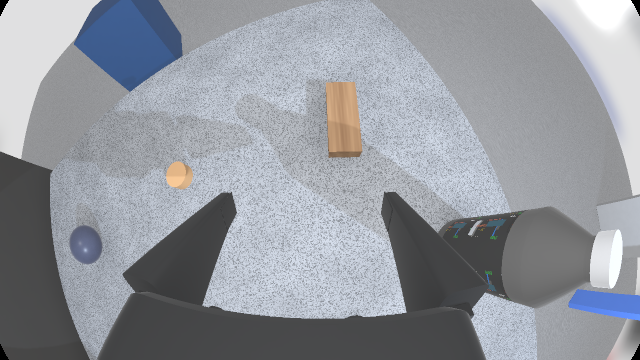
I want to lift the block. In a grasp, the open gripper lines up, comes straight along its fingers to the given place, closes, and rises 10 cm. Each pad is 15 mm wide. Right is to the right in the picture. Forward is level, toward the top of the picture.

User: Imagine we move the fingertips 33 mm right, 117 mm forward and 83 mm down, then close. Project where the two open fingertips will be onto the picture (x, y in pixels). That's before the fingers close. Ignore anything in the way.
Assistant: (304, 101) and (383, 102)

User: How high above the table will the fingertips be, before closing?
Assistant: 10 mm

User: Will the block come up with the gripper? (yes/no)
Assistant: yes

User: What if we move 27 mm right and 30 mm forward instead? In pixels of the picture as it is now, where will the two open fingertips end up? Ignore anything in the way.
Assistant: (279, 153) and (419, 153)

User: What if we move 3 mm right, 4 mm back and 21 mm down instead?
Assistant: (250, 211) and (379, 211)

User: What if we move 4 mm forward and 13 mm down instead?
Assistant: (242, 198) and (377, 197)

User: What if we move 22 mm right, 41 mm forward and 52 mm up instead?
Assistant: (247, 88) and (448, 93)
